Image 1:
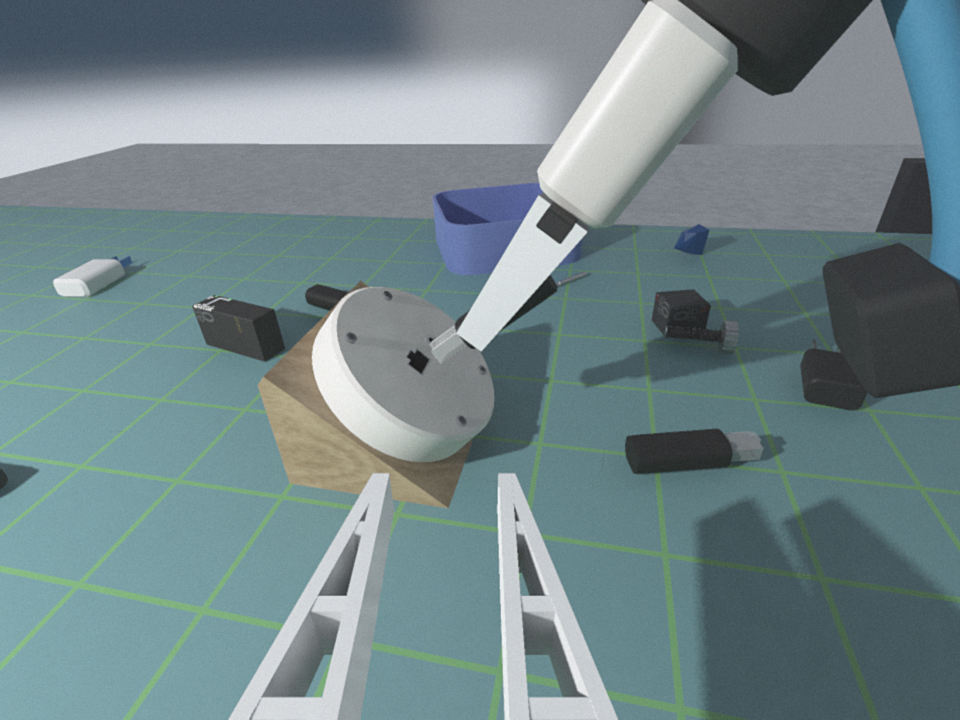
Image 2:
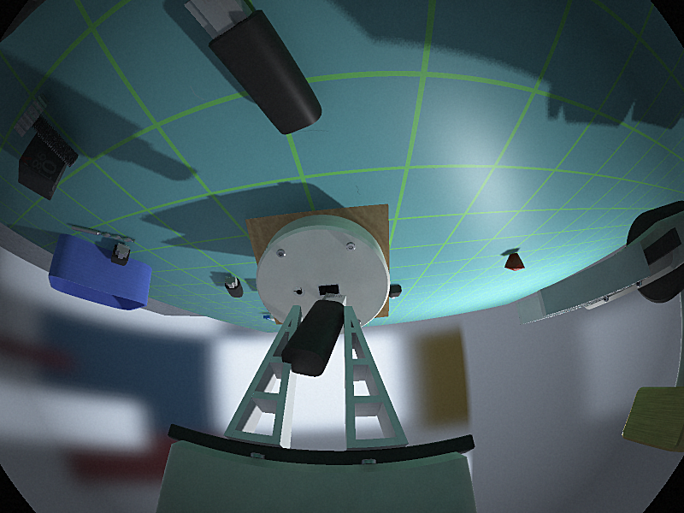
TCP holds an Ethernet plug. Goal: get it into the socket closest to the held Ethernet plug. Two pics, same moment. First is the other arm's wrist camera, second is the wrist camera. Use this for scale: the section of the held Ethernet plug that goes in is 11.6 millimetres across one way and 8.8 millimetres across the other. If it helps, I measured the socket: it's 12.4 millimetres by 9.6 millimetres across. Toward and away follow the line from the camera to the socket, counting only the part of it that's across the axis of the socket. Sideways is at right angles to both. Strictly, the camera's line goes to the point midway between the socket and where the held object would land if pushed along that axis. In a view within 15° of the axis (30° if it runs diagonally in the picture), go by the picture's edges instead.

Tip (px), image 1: [438, 353]
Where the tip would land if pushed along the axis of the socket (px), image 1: [421, 372]
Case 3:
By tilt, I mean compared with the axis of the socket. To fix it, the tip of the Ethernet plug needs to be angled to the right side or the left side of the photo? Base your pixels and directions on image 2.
It needs to be angled to the left side.
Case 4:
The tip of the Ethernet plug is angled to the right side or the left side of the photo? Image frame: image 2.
It is angled to the right side.
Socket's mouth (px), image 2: [328, 289]
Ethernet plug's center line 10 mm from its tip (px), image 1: [456, 340]
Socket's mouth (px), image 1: [419, 361]
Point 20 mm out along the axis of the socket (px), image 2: [327, 310]
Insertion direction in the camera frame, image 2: [-0.01, -0.46, 0.89]
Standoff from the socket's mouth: 0.0138 m
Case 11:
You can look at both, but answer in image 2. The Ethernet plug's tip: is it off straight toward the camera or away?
Away, by 11°.
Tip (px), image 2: [336, 299]
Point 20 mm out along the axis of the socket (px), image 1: [444, 334]
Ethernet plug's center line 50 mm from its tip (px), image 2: [307, 352]
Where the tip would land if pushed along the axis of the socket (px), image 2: [336, 285]
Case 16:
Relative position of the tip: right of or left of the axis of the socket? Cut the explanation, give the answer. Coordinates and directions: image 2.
Right
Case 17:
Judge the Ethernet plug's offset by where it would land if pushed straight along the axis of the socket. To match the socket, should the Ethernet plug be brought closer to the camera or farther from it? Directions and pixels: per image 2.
Farther
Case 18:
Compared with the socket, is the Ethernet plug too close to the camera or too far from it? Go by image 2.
Too close
